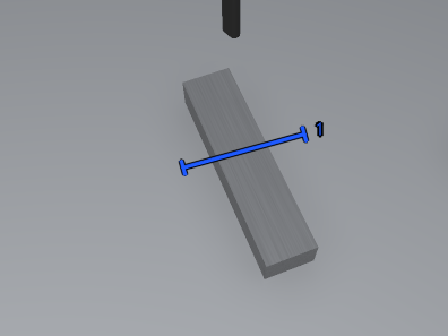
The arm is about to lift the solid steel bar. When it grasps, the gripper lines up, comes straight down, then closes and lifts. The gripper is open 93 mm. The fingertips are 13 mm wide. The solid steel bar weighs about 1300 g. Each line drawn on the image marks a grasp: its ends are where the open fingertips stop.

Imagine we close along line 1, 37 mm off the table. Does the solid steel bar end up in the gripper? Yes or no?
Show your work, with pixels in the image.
Open fingertips: [183, 167] and [304, 134]
Way in: clear.
Between the pads: nothing. They close 12 mm short of it.
Answer: No
